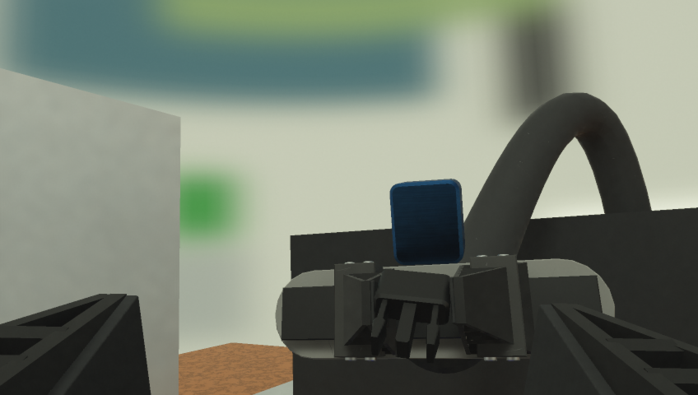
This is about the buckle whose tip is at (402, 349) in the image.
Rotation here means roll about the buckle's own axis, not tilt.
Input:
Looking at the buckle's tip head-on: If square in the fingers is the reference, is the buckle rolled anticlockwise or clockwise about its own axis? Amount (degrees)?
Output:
8° clockwise
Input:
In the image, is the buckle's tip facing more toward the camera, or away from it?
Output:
toward
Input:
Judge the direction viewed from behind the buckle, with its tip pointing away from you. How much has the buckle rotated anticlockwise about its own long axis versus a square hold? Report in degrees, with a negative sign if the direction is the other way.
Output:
8
